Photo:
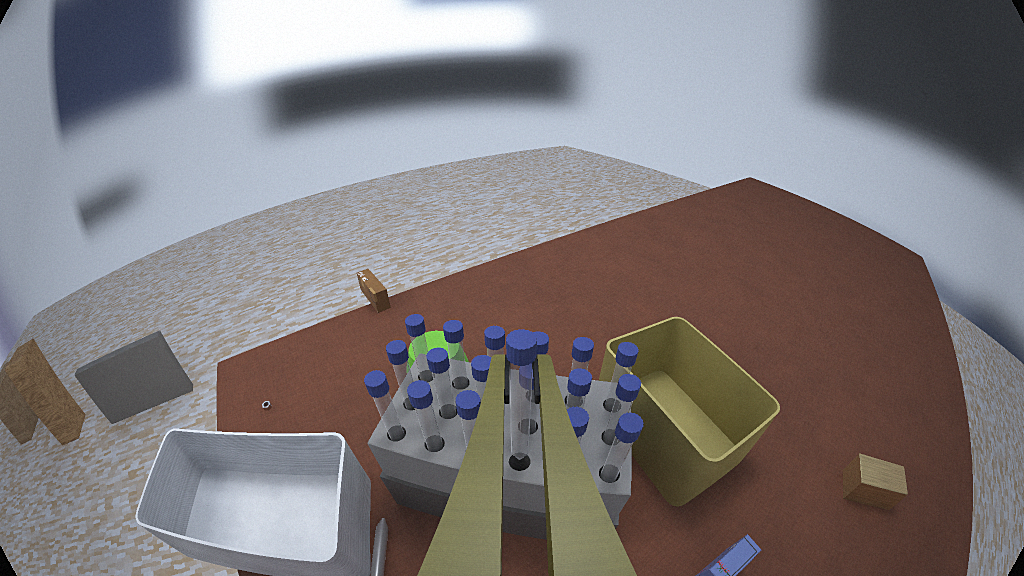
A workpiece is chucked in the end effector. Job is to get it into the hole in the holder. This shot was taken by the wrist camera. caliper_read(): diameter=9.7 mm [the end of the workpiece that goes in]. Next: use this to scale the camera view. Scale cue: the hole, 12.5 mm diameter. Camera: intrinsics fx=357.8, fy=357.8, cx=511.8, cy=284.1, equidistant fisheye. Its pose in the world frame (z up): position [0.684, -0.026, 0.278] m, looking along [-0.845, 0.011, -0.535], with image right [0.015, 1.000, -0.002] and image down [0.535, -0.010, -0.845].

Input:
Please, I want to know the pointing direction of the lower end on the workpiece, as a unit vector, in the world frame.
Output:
[0.00, 0.00, -1.00]

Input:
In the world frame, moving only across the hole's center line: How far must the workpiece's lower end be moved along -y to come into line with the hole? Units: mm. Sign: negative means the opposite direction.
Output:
0.0

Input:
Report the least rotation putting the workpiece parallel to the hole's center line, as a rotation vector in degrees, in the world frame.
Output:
[0, 0, 0]

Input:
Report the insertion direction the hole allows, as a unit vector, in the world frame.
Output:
[0.00, 0.00, -1.00]
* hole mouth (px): (519, 461)
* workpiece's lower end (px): (519, 458)
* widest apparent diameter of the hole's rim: 22 px
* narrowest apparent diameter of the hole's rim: 18 px
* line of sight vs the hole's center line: 29°
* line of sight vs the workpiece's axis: 30°
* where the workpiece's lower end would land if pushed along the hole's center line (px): (519, 459)
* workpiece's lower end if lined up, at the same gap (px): (519, 460)
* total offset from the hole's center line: 1.5 mm
